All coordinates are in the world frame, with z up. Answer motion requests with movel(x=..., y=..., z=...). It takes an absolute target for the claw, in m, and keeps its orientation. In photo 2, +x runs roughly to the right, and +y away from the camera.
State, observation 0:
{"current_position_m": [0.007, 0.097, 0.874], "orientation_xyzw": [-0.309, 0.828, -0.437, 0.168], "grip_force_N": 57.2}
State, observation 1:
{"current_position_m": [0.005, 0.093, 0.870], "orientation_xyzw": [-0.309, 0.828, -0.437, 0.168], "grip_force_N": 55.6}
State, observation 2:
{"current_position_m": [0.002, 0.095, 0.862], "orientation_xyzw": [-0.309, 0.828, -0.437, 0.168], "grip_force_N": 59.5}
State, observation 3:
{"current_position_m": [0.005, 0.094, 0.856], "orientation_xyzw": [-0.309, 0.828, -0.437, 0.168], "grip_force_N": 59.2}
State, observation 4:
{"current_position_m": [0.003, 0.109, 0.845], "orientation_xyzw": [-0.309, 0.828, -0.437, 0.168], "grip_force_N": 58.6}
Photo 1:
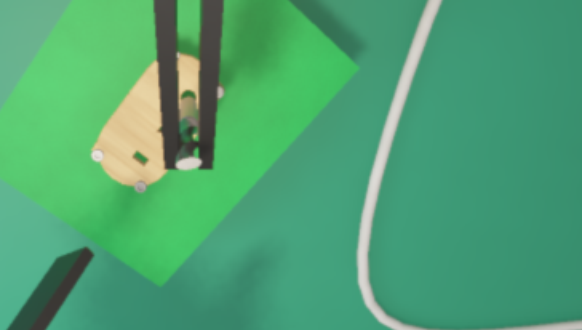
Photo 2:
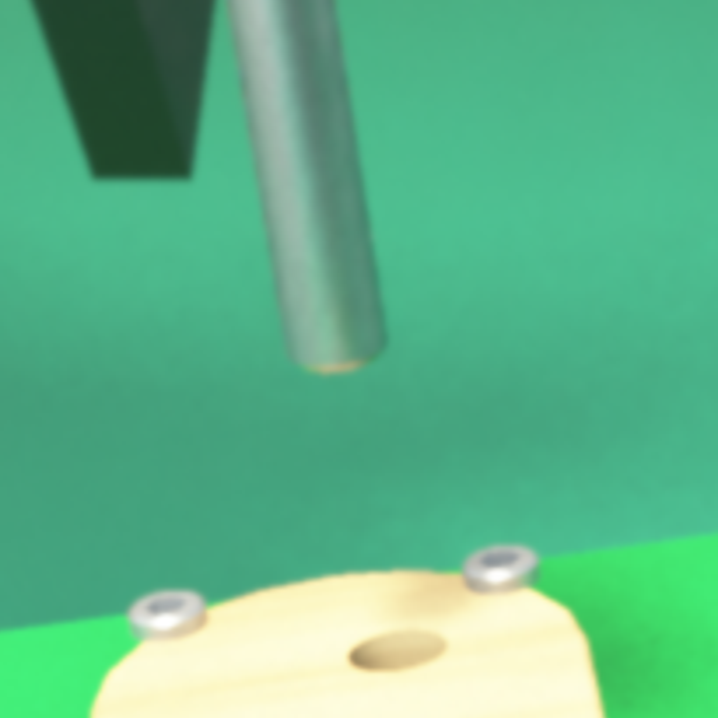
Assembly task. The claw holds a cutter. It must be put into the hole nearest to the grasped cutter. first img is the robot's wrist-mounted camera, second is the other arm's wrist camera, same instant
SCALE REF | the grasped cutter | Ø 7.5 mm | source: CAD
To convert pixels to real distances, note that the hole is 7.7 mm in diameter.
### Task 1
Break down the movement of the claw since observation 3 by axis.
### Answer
[-0.002, 0.015, -0.011]

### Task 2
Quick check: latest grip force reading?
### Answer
58.6 N

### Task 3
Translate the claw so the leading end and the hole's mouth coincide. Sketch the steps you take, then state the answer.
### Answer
Now at [0.003, 0.109, 0.845]
Move by [0.001, -0.001, -0.024]
x: 0.003 + 0.001 = 0.004
y: 0.109 - 0.001 = 0.108
z: 0.845 - 0.024 = 0.821
Final answer: movel(x=0.004, y=0.108, z=0.821)
